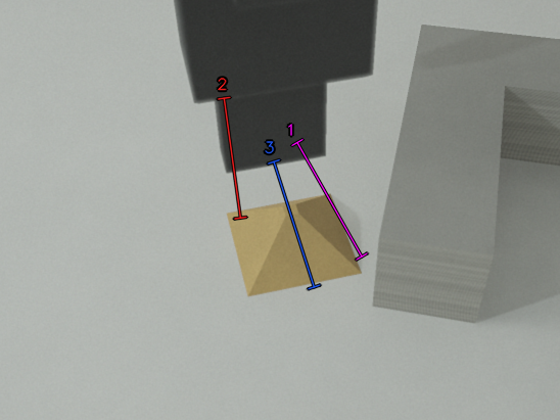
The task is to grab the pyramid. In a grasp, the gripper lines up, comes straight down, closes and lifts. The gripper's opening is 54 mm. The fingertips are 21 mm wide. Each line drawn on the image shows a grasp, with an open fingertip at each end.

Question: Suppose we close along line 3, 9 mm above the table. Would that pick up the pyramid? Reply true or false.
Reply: false
